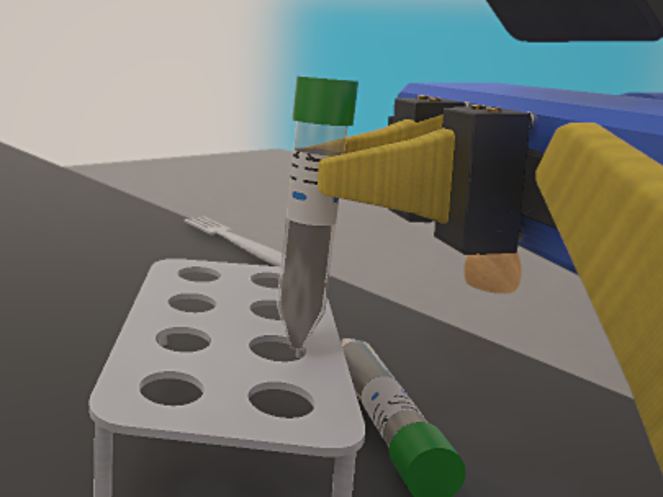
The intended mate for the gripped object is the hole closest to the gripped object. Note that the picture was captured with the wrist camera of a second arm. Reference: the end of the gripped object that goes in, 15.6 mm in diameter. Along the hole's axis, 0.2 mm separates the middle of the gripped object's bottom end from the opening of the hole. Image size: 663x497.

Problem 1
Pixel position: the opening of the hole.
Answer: (277, 347)
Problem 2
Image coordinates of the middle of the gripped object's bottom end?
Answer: (295, 348)
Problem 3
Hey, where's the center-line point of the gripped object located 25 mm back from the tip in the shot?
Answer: (304, 275)
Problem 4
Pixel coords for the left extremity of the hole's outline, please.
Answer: (249, 344)
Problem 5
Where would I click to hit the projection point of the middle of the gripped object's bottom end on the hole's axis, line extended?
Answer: (277, 347)
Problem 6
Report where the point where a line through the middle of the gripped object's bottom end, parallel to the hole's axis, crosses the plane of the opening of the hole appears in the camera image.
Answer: (295, 348)
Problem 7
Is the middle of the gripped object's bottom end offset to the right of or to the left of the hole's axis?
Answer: right
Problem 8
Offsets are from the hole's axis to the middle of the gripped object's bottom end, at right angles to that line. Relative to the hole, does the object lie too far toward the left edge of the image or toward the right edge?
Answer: It lies too far toward the right edge.
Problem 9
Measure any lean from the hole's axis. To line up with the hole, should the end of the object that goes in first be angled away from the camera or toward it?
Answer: away
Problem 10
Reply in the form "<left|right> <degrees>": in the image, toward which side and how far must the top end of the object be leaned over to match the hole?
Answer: left 2.0
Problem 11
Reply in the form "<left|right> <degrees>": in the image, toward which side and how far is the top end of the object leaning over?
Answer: right 2.0
